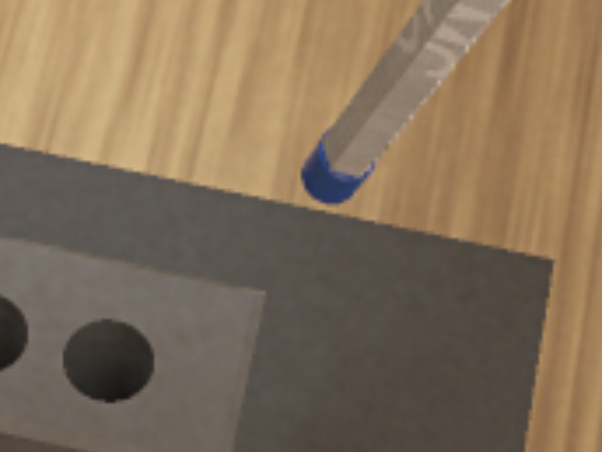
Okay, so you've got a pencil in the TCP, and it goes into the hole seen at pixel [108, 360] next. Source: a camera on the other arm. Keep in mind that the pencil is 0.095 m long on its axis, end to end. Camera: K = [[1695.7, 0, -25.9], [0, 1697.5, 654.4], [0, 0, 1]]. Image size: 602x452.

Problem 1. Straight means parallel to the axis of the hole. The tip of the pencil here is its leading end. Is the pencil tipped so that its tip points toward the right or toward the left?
Its tip points toward the left.
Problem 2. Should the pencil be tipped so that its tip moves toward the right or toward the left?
Its tip should move toward the right.
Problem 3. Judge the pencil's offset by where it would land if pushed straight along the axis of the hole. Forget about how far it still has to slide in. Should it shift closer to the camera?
Yes
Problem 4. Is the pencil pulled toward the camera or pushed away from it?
pushed
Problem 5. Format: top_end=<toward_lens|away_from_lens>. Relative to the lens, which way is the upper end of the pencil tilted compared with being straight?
top_end=toward_lens
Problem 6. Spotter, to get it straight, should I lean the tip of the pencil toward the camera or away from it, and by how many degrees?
Toward the camera, 7°
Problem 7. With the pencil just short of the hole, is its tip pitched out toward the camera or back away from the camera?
Back away from the camera
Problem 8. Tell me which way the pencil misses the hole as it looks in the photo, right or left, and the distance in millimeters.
Right, 22.9 millimeters
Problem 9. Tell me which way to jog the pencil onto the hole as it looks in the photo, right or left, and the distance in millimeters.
Left, 22.9 millimeters
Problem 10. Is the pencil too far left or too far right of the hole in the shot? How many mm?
Right, 22.9 mm
